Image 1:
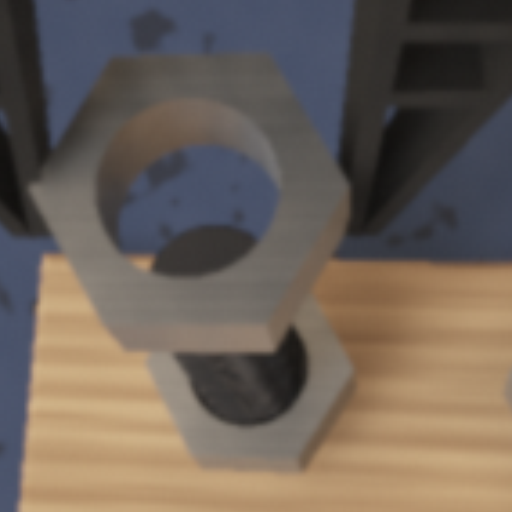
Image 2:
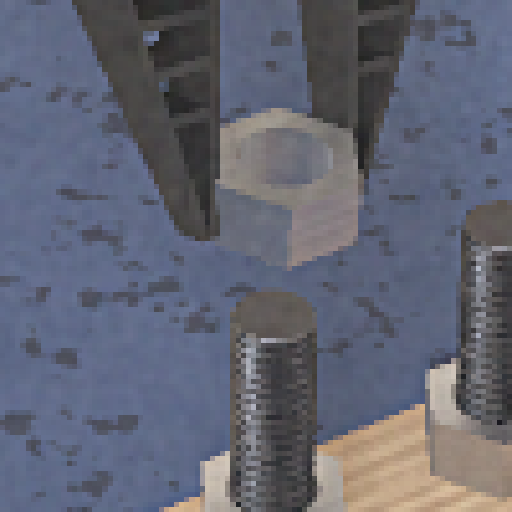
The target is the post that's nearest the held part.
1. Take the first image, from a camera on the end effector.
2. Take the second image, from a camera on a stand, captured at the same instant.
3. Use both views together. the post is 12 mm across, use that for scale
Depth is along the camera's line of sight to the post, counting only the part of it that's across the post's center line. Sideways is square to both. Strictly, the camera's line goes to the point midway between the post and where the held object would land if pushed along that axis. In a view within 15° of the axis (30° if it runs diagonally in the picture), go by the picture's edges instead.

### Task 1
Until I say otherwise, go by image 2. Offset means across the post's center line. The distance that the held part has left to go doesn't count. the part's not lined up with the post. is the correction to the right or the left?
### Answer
to the left
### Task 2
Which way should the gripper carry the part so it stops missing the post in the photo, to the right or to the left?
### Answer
It should carry it to the left.
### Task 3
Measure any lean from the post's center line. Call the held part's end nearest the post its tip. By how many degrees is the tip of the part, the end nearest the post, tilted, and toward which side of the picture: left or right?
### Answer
3° to the left
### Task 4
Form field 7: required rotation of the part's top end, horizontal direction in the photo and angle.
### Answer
Left, 3°
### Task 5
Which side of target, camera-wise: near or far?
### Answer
Far.
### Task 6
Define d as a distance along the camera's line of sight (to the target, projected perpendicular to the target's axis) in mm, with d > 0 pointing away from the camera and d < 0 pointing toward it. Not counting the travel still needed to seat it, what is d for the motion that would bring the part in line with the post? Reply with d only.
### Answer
-1
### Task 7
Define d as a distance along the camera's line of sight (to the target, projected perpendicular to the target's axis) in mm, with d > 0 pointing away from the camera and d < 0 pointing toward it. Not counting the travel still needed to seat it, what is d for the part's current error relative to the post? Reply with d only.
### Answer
1
